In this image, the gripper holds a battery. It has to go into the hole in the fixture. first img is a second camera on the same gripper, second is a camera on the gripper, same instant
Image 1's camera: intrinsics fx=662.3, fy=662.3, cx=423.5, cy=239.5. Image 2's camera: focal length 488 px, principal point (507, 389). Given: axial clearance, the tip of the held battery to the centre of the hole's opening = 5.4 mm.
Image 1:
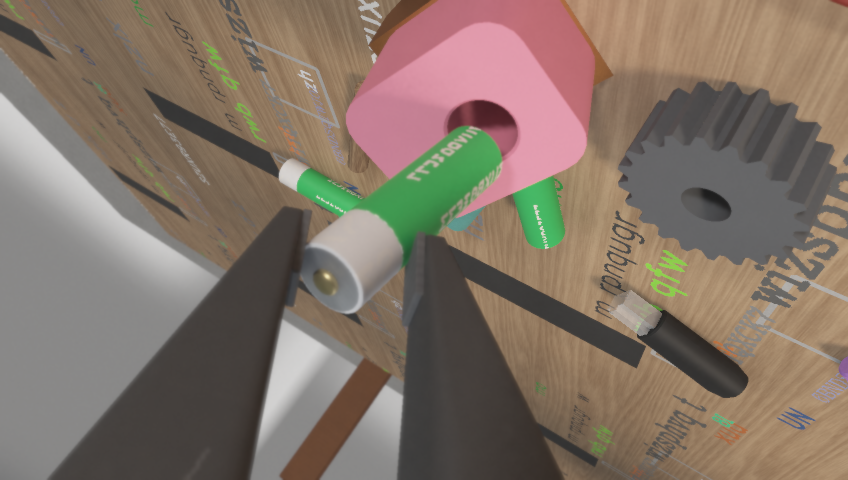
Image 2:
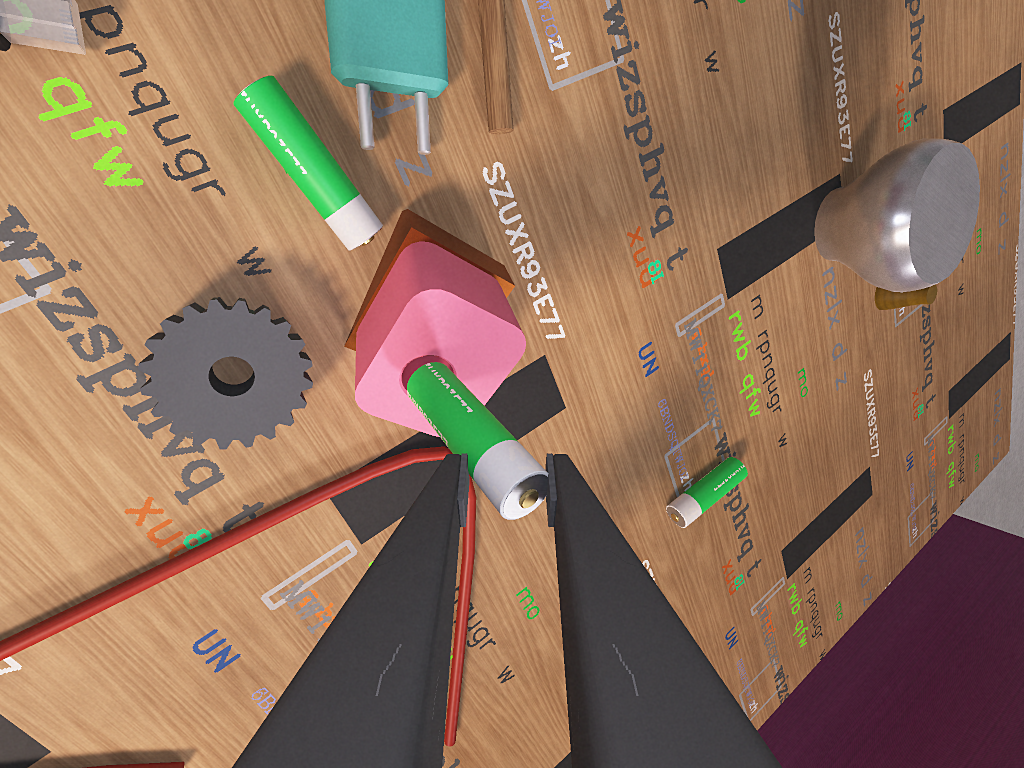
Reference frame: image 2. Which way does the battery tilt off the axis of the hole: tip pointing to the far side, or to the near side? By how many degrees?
Near side, 1°
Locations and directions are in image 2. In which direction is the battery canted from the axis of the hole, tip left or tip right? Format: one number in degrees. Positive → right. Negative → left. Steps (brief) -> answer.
Tip at (428, 382)
50 mm back along its center line: (527, 496)
If it were straight, that would be at (452, 521)
The difference has a component of 79.3 px right
At about 4.54 px/mm, that's 79.3 / 4.54 = 17.5 mm
Its back end leans asin(17.5 / 50) = 20° that way, so its tip points left
Answer: -20
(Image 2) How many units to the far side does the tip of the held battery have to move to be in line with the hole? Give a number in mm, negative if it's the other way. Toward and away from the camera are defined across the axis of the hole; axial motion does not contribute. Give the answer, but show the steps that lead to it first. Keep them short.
Image 2: tip at (428, 382), hole at (428, 378)
Image 1: tip at (474, 155), hole at (481, 133)
Let g be the gap along the axis, d the offset away from image 2's camera, and s the offset to the right in image 2
s ≈ 0.0 mm
In image 2 it looks 1.2 mm out along the axis: 0.6 g + 0.8 d = 1.2
In image 1 it looks 5.2 mm out along the axis: 0.58 g - 0.82 d - 0.04 s = 5.2
Solving: g = 5.4 mm, d = -2.5 mm
Answer: 2.5
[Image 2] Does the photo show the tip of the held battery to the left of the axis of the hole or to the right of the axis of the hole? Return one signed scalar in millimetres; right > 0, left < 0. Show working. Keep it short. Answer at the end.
Tip at (428, 382), hole at (428, 378)
Gap along the axis ≈ 5.4 mm
Pushed straight in, it lands at (427, 372)
Its miss has a component of 0.1 px left
Scale that way ≈ 3.34 px/mm
Offset = 0.1 / 3.34 = 0.0 mm
Answer: 0.0
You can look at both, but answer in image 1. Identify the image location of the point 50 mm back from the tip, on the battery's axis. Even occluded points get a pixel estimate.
(328, 280)
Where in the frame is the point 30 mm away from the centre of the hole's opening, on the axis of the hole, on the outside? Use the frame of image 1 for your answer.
(454, 221)
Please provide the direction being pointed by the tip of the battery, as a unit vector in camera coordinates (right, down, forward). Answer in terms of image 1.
[0.55, -0.51, 0.67]
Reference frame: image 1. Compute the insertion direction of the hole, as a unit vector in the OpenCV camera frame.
[0.23, -0.67, 0.70]
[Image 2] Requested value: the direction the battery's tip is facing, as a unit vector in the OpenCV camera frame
[-0.55, -0.52, 0.65]
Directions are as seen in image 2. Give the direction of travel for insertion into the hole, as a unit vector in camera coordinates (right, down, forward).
[-0.22, -0.61, 0.76]
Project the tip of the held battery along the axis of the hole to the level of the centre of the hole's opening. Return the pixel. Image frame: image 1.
(478, 141)
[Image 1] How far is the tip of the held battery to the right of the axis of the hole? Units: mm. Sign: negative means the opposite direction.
-0.1
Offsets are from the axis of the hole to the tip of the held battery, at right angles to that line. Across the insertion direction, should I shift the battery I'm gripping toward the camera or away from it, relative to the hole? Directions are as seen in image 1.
I should shift it toward the camera.
